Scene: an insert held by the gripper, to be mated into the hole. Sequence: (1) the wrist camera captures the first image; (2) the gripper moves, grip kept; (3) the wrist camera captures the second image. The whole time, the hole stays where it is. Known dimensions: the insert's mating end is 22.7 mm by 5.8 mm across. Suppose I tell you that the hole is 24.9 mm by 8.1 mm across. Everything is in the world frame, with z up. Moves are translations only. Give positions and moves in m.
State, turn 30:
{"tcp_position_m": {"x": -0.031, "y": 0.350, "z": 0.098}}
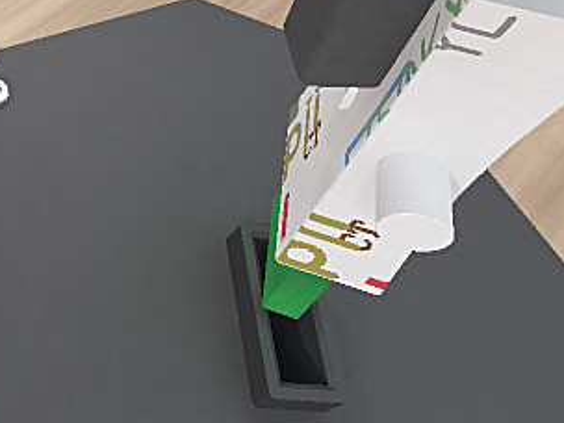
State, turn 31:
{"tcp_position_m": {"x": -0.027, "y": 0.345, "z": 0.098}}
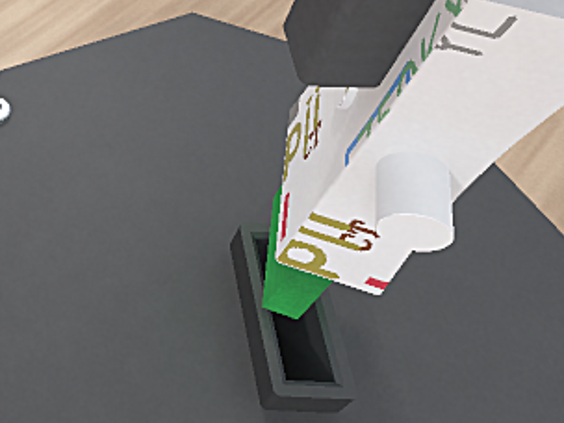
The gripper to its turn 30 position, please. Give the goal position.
{"x": -0.031, "y": 0.350, "z": 0.098}
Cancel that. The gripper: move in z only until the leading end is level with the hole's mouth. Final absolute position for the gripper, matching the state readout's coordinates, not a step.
{"x": -0.027, "y": 0.345, "z": 0.098}
